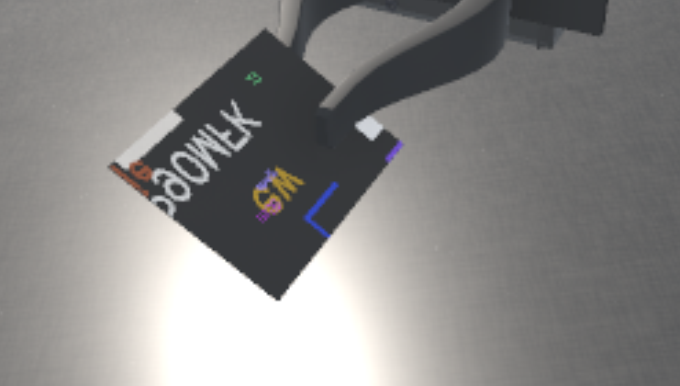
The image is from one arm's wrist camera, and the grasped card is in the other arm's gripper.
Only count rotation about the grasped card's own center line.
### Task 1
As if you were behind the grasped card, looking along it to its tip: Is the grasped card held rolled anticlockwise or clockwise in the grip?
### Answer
anticlockwise
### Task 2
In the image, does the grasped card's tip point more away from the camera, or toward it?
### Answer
toward
